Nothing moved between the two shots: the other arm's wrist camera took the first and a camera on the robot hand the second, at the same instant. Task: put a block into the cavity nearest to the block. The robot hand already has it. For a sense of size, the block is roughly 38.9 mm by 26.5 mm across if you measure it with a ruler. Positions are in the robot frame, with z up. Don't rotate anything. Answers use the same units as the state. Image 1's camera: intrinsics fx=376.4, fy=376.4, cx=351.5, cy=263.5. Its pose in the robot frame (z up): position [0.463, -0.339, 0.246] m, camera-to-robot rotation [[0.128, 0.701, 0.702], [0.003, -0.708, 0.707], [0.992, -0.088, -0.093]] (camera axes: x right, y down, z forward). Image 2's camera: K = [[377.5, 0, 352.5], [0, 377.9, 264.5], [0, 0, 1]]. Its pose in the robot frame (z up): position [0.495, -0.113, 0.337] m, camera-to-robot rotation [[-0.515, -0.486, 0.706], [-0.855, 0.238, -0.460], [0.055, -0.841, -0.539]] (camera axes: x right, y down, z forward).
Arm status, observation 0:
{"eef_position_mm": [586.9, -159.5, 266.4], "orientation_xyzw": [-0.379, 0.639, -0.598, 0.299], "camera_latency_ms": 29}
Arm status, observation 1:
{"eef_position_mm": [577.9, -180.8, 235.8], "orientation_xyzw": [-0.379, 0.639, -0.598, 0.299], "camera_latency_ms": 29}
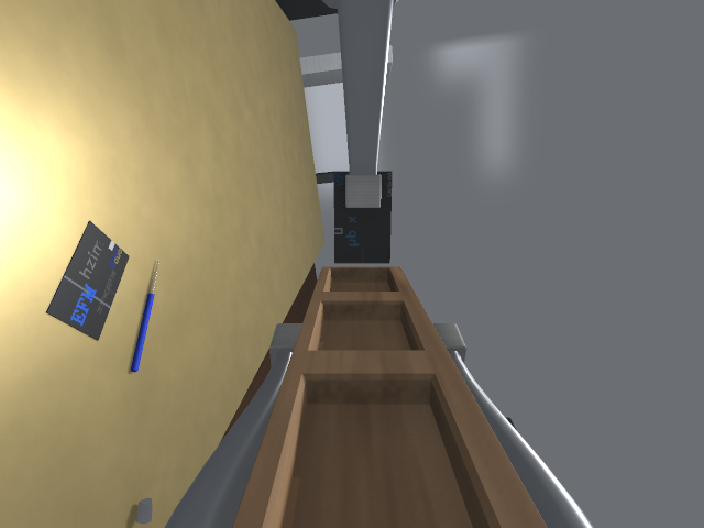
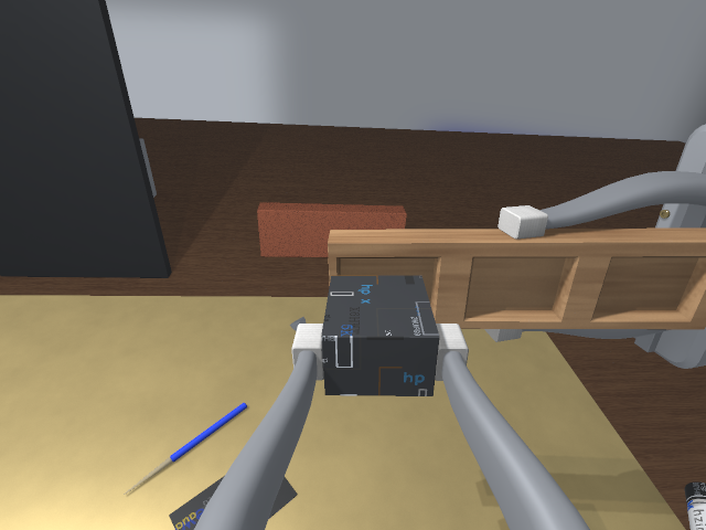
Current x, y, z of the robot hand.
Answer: [577.9, -180.8, 235.8]
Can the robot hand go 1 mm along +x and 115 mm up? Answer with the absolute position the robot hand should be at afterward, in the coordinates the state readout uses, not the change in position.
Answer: [578.9, -180.8, 350.8]
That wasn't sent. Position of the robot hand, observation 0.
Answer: [586.9, -159.5, 266.4]
